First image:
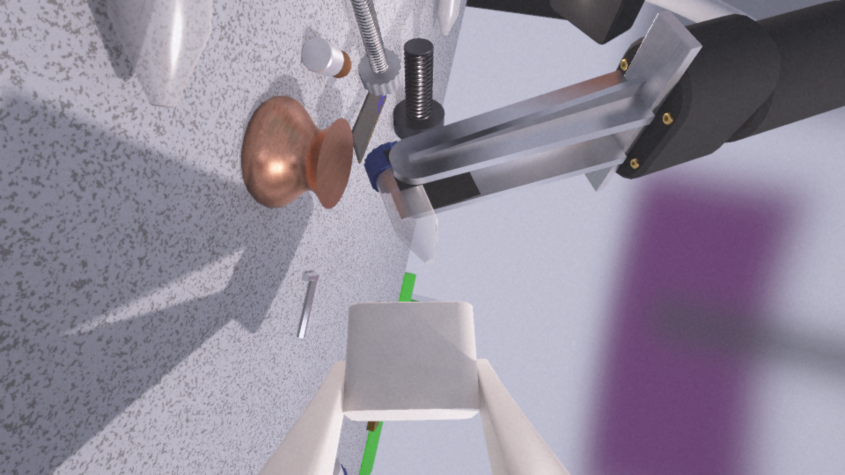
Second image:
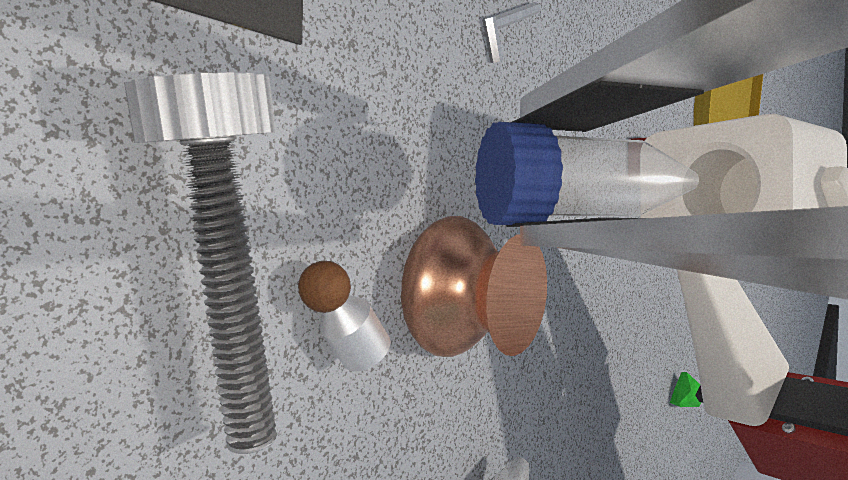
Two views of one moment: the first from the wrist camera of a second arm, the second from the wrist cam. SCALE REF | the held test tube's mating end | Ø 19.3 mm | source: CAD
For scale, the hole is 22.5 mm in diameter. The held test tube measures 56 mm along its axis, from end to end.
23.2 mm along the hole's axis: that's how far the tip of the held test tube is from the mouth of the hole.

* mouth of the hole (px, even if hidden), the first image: (415, 315)
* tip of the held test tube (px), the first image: (430, 261)
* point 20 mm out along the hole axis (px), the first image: (415, 268)
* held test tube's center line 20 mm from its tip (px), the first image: (414, 222)
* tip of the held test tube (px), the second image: (692, 180)
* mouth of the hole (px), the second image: (714, 187)
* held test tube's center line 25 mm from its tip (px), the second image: (609, 177)
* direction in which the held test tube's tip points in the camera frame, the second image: [0.96, 0.00, 0.29]
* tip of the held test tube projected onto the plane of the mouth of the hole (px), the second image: (736, 185)
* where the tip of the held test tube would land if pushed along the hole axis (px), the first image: (432, 314)
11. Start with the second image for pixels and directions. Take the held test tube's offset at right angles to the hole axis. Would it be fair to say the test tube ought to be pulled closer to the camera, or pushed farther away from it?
pushed
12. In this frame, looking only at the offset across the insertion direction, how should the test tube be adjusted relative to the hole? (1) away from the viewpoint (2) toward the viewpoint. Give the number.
1
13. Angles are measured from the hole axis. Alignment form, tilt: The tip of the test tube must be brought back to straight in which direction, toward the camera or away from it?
The tip must be brought back 19° away from the camera.
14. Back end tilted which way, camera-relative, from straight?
Away from the camera.
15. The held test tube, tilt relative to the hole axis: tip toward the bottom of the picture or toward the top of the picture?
up
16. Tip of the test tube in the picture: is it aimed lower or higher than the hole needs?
higher
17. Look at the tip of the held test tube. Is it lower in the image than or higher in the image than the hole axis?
higher
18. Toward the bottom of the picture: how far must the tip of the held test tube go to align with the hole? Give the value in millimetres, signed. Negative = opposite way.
1.1
